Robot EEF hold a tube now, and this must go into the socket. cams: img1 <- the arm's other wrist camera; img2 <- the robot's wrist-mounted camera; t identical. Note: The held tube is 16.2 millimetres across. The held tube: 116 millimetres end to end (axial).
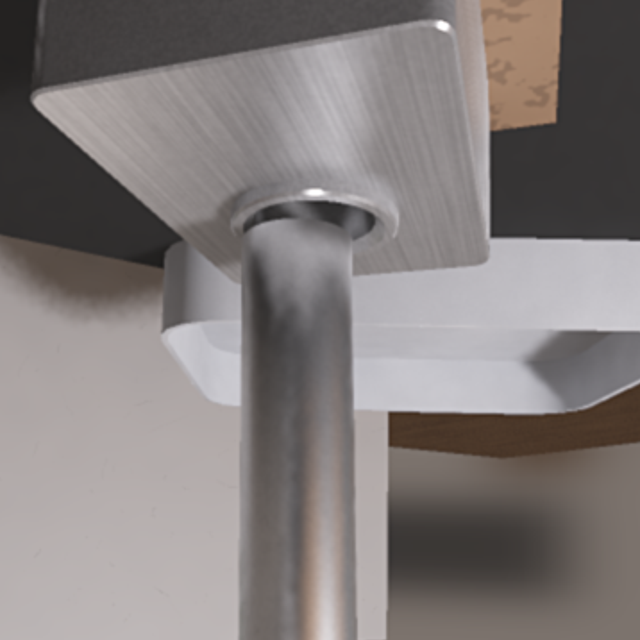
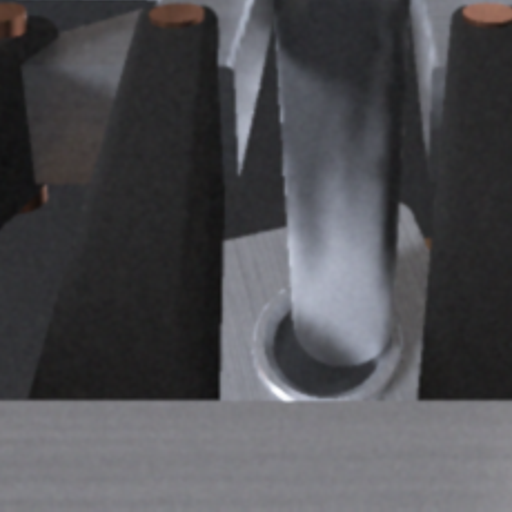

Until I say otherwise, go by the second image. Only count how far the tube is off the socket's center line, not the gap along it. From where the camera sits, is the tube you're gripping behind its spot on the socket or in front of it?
Behind
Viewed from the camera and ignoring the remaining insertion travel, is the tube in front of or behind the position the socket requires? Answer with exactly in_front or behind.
behind
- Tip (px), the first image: (296, 242)
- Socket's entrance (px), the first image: (314, 231)
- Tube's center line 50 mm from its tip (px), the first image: (297, 586)
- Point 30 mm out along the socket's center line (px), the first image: (309, 438)
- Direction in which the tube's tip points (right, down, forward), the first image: [0.00, -0.99, 0.15]
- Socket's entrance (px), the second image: (328, 338)
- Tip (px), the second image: (343, 320)
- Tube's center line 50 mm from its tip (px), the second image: (342, 110)
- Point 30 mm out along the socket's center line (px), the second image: (330, 222)
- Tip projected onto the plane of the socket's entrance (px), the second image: (343, 321)
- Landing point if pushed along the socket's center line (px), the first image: (297, 240)
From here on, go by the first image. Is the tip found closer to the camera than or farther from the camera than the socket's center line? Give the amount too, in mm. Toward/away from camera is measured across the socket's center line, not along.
Farther, 3.1 mm
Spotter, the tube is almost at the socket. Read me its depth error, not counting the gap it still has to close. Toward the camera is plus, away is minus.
-3.1 mm
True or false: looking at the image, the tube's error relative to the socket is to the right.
False
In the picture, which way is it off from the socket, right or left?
left
